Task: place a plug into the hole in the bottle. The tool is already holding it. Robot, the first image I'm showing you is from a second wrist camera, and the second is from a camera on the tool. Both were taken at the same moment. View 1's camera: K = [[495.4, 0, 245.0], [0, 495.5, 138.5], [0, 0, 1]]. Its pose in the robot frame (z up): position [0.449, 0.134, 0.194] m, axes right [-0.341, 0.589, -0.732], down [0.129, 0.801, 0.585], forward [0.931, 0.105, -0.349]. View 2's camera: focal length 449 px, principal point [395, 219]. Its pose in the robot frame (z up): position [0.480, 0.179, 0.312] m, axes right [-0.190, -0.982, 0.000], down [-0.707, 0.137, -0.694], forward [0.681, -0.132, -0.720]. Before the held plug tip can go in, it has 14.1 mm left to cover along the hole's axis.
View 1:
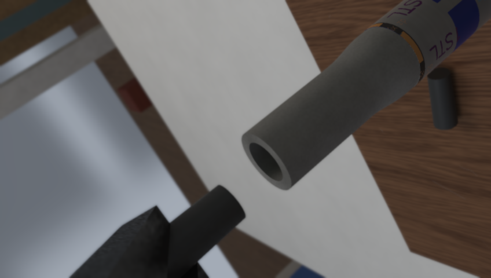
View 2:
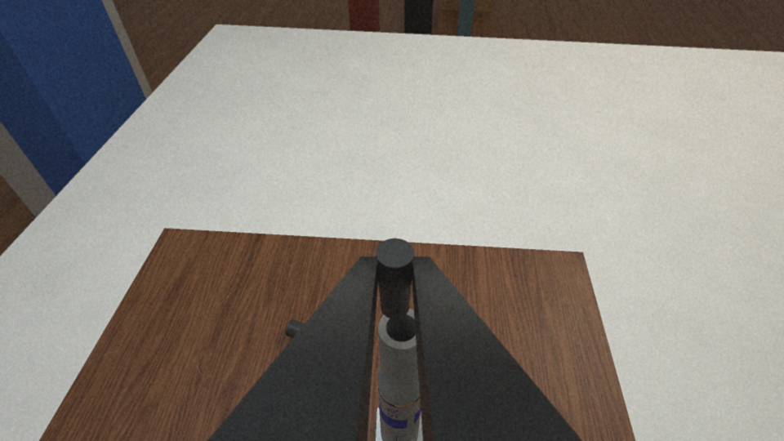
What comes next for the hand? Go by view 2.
Shift the plug 0.28 cm to the right and 0.11 cm toward the viewer. Then guide it straight in.
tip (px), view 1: [231, 201]
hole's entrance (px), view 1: [265, 162]
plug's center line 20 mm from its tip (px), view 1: [173, 250]
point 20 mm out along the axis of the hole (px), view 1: [210, 208]
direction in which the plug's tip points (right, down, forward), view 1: [0.73, -0.58, 0.35]
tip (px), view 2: [394, 306]
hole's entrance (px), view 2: [401, 327]
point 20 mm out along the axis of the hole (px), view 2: [402, 300]
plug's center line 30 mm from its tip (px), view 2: [394, 259]
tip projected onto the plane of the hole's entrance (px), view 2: [394, 325]
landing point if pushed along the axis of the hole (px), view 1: [268, 169]
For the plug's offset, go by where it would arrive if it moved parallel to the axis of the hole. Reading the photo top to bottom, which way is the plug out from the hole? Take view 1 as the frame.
Toward the bottom
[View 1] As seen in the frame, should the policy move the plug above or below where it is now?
Above
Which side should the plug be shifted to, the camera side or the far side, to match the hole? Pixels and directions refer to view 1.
The camera side, 2.1 mm.
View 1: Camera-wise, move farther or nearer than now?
Nearer
